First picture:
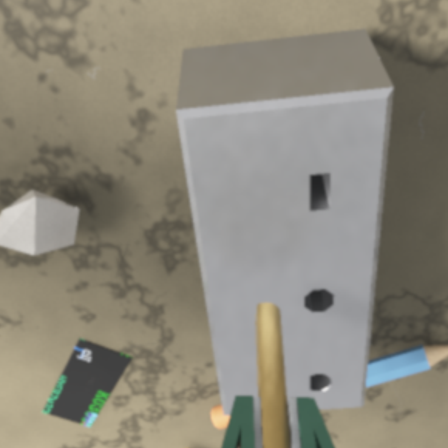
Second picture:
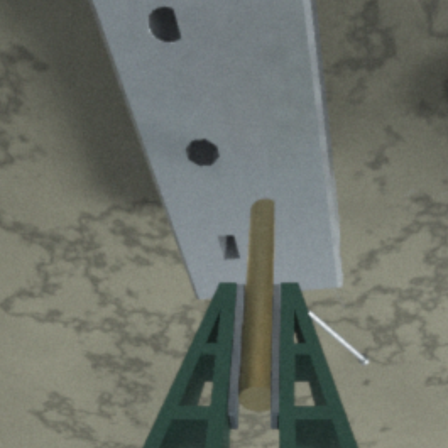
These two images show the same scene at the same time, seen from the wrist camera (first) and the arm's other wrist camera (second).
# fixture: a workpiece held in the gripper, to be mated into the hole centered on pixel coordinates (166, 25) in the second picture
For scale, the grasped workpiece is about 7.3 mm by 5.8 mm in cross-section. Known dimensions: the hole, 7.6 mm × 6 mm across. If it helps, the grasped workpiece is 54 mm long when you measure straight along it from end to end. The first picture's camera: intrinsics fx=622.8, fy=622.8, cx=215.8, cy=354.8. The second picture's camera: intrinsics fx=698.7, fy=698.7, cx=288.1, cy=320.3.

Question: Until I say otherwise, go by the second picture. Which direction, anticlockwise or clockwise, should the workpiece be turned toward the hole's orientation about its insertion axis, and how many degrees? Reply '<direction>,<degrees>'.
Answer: anticlockwise,8
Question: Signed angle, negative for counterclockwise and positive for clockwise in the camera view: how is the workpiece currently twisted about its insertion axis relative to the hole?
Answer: 8°
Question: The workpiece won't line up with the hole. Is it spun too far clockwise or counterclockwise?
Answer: It's spun 8° too far clockwise.
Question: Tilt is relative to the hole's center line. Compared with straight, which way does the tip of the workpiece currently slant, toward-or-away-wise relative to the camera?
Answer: Away from the camera
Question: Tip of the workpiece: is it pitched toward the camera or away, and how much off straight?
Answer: Away, 4°
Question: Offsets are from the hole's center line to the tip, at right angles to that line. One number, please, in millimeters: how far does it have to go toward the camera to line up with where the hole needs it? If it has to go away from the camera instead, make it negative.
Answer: +34 mm
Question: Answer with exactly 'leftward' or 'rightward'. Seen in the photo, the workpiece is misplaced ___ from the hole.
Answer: rightward
